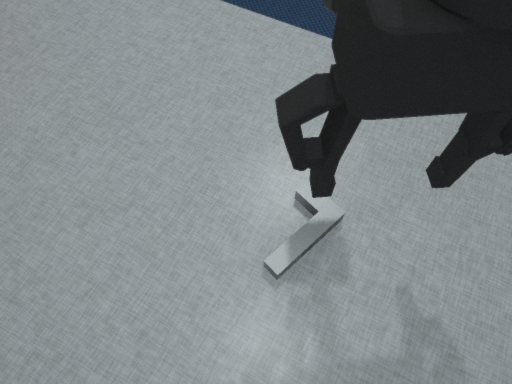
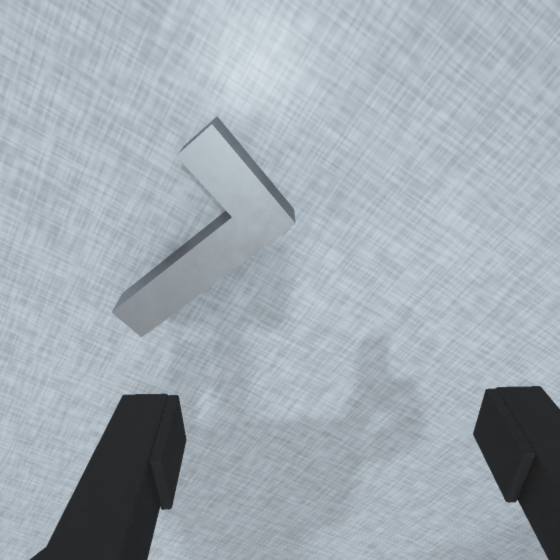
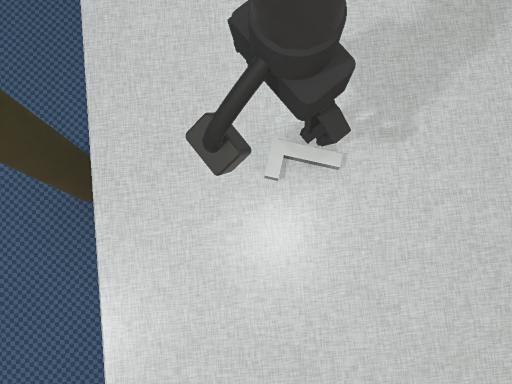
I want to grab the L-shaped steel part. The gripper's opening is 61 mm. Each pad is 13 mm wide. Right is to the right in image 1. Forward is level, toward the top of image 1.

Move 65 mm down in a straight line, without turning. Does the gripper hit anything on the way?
No
